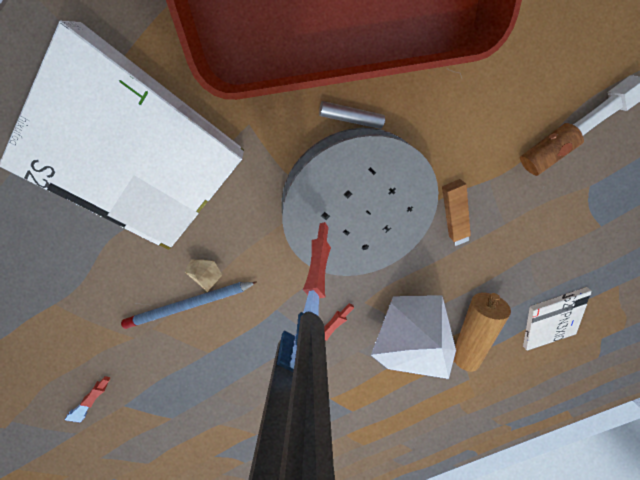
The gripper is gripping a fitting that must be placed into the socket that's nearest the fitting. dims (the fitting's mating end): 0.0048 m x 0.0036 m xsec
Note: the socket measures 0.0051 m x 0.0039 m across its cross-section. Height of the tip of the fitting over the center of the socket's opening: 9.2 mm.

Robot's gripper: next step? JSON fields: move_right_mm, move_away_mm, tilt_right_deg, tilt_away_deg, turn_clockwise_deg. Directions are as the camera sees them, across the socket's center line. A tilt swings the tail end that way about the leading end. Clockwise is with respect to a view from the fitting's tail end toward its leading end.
{"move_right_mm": 2.4, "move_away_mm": 0.2, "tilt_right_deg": 18, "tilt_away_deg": -10, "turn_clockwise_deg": -20}
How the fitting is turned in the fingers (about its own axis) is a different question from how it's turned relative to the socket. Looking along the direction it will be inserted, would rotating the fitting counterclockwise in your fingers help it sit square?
Yes
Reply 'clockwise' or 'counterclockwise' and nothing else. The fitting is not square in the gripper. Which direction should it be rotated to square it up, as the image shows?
counterclockwise
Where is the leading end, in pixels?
(324, 225)
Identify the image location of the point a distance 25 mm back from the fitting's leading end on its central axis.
(319, 260)
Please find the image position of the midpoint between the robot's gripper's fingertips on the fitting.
(301, 327)
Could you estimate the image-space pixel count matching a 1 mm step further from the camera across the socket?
1.4
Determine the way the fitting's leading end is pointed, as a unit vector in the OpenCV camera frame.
[0.12, -0.76, 0.64]
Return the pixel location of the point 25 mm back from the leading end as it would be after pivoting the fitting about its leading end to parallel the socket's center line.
(332, 251)
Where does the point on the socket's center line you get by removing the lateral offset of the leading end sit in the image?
(328, 224)
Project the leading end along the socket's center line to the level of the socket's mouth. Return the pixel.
(321, 217)
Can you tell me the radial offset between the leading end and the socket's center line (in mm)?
2
